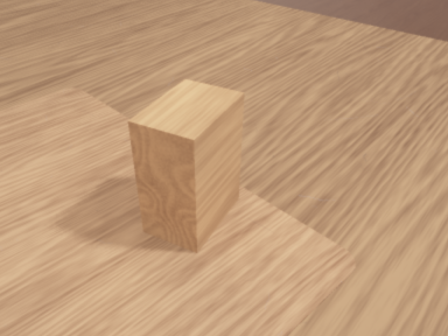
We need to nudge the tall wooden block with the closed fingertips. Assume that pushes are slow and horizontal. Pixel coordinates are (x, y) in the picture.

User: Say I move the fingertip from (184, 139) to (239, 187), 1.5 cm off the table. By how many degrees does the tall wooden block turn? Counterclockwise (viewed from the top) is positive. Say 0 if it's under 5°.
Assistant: -22
